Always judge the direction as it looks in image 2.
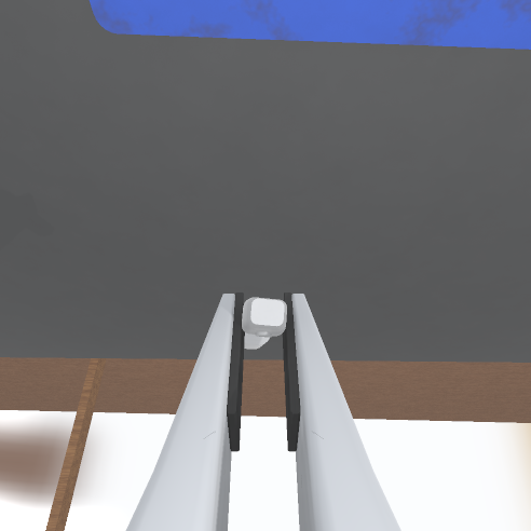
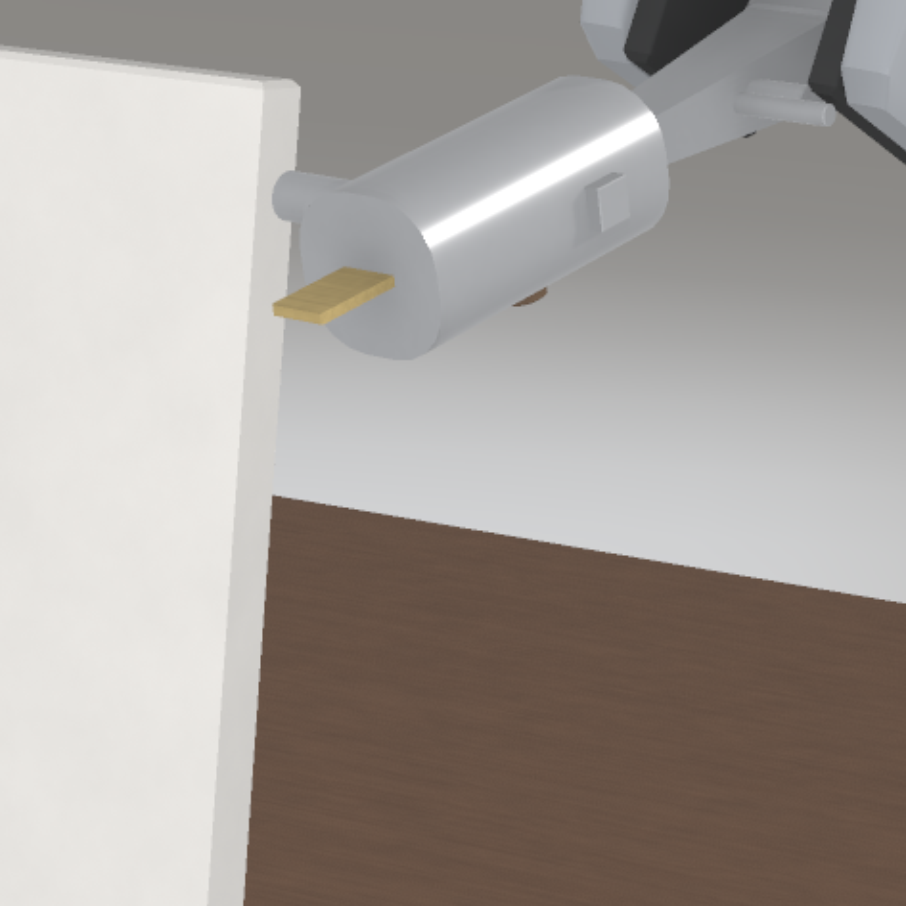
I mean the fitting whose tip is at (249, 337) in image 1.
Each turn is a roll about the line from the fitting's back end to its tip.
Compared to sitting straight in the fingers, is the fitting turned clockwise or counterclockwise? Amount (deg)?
counterclockwise, 4.6°

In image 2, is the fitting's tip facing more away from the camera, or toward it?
toward

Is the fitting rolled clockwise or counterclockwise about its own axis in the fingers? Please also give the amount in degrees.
counterclockwise, 4.6°
